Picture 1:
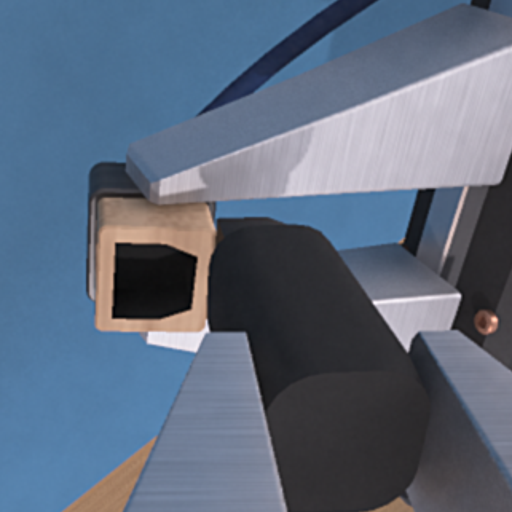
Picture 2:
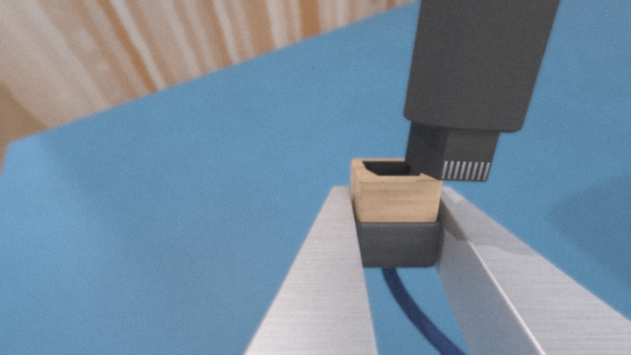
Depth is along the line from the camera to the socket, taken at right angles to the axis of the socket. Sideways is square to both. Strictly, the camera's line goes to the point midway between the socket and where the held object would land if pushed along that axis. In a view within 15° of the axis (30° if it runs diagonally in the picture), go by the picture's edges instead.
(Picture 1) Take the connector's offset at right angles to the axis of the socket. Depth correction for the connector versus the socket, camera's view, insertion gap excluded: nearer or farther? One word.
farther
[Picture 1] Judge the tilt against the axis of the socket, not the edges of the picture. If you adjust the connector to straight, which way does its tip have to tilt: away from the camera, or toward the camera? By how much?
Toward the camera, 3 degrees
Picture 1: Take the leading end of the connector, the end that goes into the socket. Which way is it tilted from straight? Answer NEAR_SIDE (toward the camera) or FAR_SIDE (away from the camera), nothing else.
FAR_SIDE
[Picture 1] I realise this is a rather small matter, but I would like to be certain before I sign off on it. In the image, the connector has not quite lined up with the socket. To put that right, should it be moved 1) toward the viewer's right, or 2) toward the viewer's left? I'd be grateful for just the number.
2
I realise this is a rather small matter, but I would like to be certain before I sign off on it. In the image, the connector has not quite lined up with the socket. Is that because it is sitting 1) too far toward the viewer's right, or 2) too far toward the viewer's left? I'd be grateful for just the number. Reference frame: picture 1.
1
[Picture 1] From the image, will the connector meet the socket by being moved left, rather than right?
Yes
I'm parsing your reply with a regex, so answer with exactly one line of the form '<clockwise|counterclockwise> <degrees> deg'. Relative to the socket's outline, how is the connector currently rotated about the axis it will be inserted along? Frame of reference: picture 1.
counterclockwise 4 deg
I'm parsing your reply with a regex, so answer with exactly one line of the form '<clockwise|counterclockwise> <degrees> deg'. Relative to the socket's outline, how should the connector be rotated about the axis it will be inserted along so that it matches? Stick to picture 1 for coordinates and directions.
clockwise 4 deg
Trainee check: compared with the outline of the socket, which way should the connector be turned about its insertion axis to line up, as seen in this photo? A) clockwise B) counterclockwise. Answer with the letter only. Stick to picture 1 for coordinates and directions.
A
